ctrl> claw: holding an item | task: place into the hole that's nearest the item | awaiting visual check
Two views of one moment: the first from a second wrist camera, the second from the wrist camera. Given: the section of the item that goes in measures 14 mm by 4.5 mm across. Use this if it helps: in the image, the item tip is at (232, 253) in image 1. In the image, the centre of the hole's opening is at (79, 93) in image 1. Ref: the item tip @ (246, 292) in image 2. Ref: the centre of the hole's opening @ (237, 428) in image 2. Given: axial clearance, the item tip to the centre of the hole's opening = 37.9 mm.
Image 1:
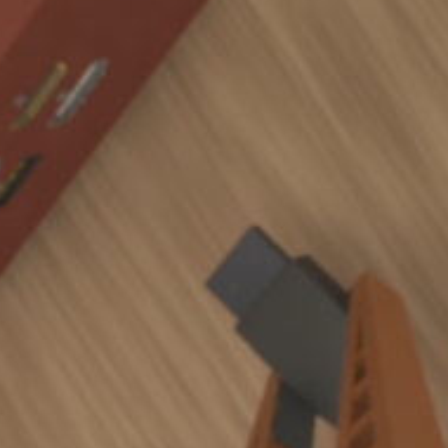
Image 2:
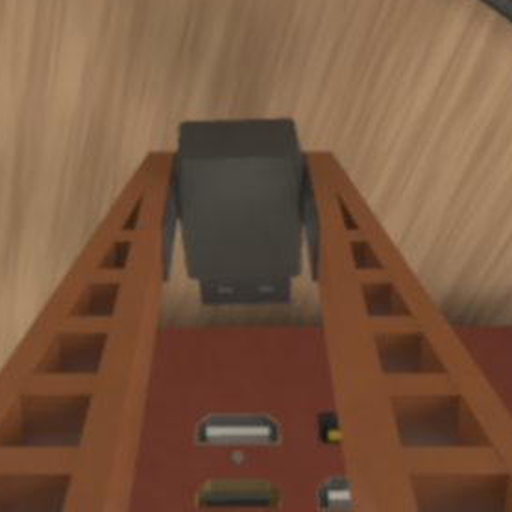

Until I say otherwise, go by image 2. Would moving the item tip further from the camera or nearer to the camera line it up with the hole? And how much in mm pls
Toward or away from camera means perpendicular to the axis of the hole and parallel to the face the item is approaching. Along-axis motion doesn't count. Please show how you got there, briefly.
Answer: Image 2: leading end at (246, 292), hole at (237, 428)
Image 1: leading end at (232, 253), hole at (79, 93)
Let g be the gap along the axis, d the offset away from image 2's camera, and s the offset to the right in image 2
s ≈ 1.8 mm
In image 2 it looks 19.9 mm out along the axis: 0.49 g + 0.87 d - 0.01 s = 19.9
In image 1 it looks 36.1 mm out along the axis: 0.93 g + 0.32 d + 0.16 s = 36.1
Solving: g = 38.0 mm, d = 1.5 mm
Answer: Nearer, 1.5 mm

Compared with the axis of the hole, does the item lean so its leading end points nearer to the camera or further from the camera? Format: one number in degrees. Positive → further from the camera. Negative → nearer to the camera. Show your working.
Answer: If it were straight, the item would be seen about 37° from end-on
It's seen about 33° from end-on
Its back end leans 37 - 33 = 4° nearer to the camera, so its leading end points further from the camera
Answer: 4

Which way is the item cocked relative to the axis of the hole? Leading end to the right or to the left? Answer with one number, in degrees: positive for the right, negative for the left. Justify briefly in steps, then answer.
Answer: Leading end at (246, 292)
30 mm back along its center line: (238, 166)
If it were straight, that would be at (245, 156)
The difference has a component of 6.8 px to the left
At about 7.35 px/mm, that's 6.8 / 7.35 = 0.9 mm
Its back end leans asin(0.9 / 30) = 2° that way, so its leading end points to the right
Answer: 2
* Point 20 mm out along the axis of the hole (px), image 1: (160, 174)
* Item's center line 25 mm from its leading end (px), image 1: (335, 356)
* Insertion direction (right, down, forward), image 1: [-0.71, -0.70, 0.08]
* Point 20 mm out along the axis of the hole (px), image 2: (236, 366)
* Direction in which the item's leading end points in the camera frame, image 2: [0.04, 0.73, 0.68]
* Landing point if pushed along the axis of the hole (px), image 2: (247, 420)
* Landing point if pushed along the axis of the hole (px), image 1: (79, 100)
